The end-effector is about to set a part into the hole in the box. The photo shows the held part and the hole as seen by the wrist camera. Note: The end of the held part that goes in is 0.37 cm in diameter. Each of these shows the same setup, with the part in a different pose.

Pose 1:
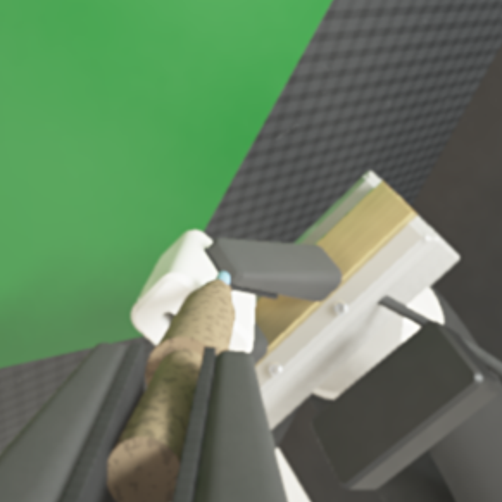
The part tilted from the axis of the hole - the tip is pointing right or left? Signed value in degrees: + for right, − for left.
4
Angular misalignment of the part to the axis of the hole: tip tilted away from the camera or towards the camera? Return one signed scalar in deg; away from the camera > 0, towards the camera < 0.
9
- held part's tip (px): (222, 278)
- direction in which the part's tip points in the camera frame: [0.05, -0.01, 1.00]
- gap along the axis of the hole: 0 mm

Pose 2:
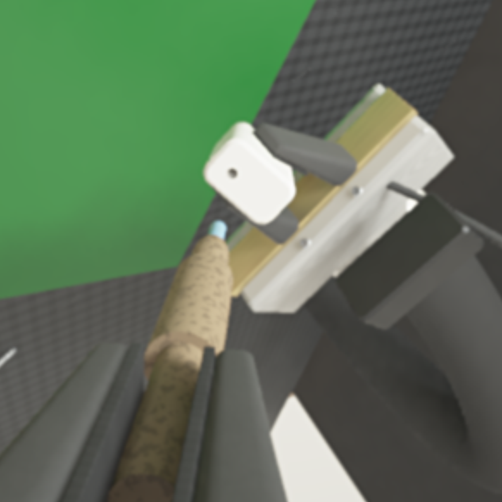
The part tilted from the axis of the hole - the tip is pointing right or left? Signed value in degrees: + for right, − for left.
0
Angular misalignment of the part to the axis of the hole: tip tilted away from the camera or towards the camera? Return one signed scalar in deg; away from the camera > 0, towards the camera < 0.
0
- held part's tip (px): (217, 228)
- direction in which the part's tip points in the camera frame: [0.03, -0.21, 0.98]
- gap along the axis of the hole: 52 mm

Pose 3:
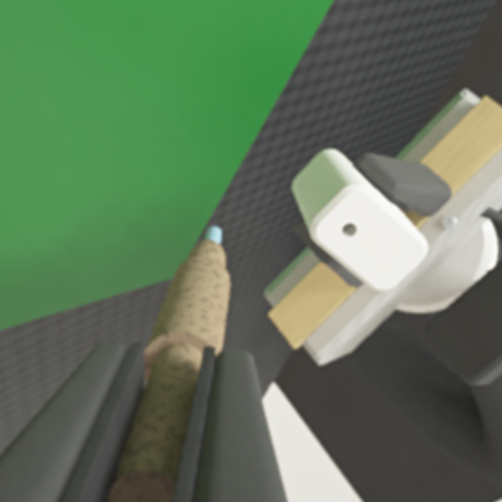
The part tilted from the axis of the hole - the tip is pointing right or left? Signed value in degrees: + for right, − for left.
3
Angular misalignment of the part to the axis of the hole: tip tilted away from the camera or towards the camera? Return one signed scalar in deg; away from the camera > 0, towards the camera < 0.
5
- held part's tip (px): (213, 233)
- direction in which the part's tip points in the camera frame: [0.02, -0.19, 0.98]
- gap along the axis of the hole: 2 mm
